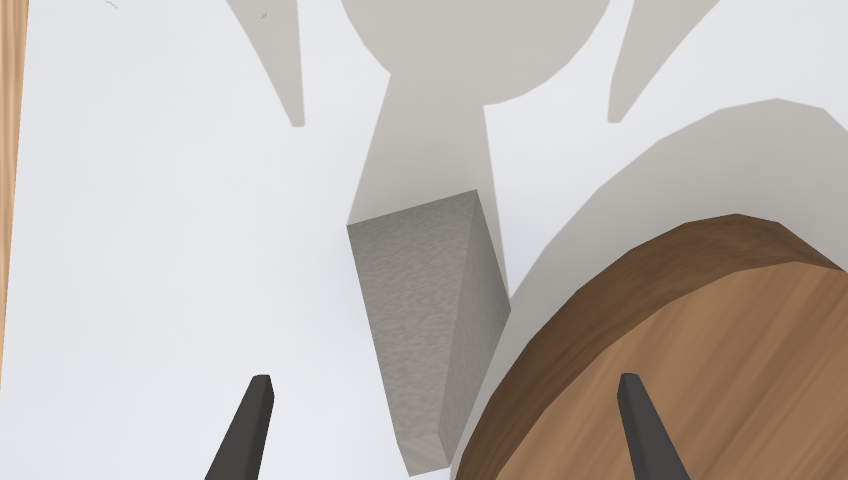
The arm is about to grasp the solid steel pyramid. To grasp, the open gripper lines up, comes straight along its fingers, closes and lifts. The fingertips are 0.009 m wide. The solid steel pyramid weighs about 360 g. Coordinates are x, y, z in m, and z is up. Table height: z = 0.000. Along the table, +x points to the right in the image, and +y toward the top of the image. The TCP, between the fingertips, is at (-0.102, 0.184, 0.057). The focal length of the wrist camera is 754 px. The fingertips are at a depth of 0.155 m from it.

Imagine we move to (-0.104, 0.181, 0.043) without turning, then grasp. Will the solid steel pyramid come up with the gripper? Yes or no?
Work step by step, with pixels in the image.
Open fingertips: (279, 368) and (596, 366)
Their height above the table: 0.043 m
Way in: clear.
The fingers overlap it by 0.019 m from their tips.
Width at the pads: 0.022 m
Once gripped, the pads press on it about 15° from head-on.
Weight: about 360 g
Center of mass: (428, 308)
The pads can hold that.
Answer: Yes

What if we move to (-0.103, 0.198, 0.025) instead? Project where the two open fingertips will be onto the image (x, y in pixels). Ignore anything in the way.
(293, 269) and (591, 267)

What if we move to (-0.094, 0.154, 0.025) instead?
(339, 427) and (615, 426)
